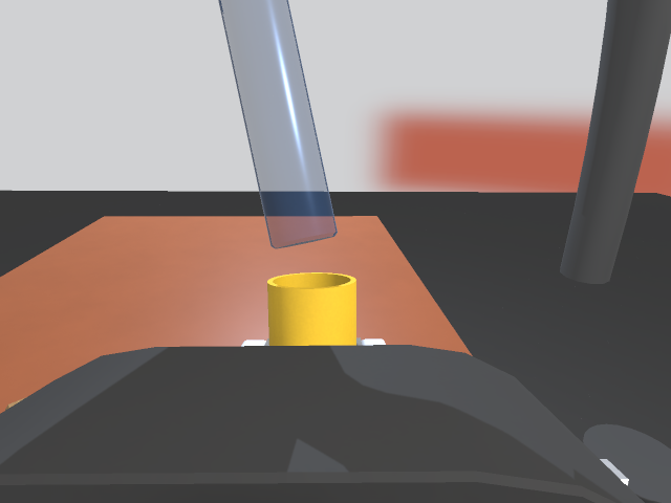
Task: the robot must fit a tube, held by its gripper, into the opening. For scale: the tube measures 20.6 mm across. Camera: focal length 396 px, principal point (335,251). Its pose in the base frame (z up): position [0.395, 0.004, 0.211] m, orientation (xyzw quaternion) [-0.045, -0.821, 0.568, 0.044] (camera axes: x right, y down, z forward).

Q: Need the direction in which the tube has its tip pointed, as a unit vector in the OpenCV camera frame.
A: [0.21, 0.98, 0.01]

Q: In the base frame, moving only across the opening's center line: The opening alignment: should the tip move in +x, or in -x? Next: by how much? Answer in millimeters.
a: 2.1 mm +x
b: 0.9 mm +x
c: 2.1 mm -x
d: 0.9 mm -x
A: c

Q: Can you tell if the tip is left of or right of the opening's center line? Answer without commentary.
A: Left

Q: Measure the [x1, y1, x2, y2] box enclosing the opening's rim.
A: [272, 273, 350, 287]

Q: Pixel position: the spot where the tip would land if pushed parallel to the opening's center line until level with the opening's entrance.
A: (305,282)

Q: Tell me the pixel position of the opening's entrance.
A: (312,279)

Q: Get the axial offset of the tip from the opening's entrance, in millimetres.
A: 12.2 mm

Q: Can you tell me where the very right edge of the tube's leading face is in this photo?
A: (334,236)

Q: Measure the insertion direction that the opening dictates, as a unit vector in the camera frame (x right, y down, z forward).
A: [0.01, 0.99, 0.11]

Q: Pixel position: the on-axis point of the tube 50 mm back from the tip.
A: (270,81)

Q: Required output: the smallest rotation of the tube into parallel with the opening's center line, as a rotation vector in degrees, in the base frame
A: [-7, -10, -3]

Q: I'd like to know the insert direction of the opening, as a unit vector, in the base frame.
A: [0.00, 0.25, -0.97]

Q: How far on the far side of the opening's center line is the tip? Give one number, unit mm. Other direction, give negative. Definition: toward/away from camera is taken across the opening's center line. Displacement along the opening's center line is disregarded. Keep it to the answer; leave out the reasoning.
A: -3.4

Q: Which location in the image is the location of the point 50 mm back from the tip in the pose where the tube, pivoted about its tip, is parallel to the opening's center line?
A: (301,70)

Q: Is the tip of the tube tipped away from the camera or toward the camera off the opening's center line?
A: Toward

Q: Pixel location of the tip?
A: (305,242)

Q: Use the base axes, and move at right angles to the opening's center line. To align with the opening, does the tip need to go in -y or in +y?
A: -y

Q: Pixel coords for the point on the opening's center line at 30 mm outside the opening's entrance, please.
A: (310,183)
